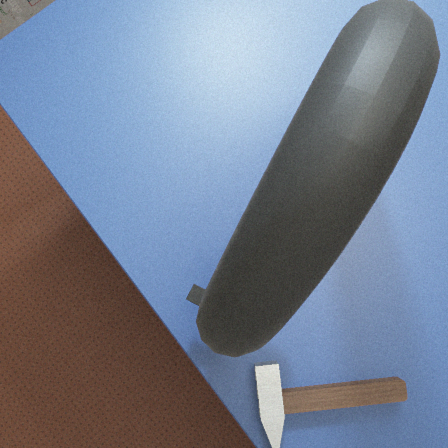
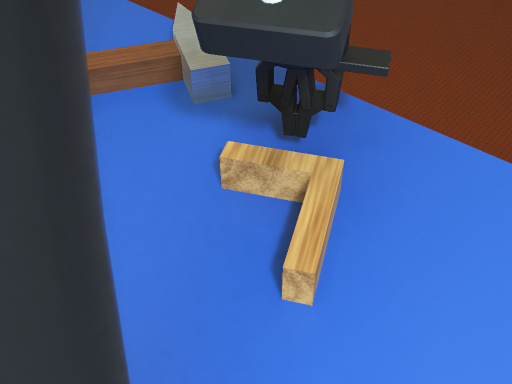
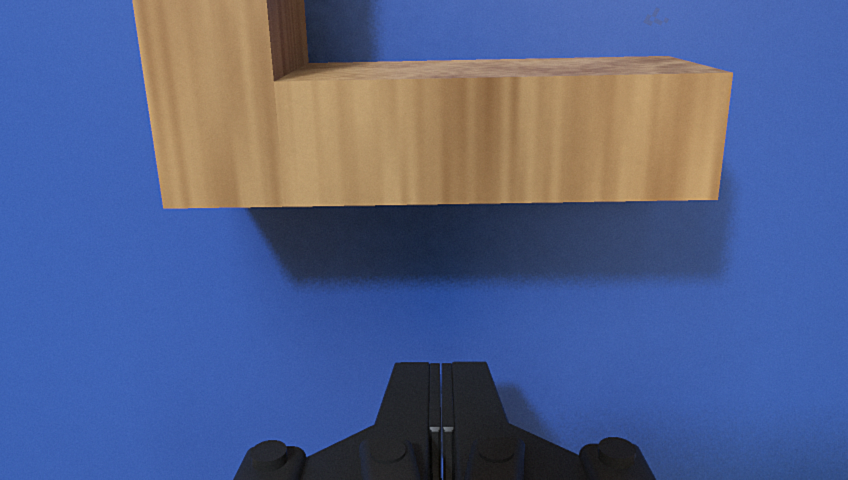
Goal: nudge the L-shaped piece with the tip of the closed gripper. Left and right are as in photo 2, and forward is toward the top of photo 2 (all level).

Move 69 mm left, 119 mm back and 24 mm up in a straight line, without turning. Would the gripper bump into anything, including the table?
Yes
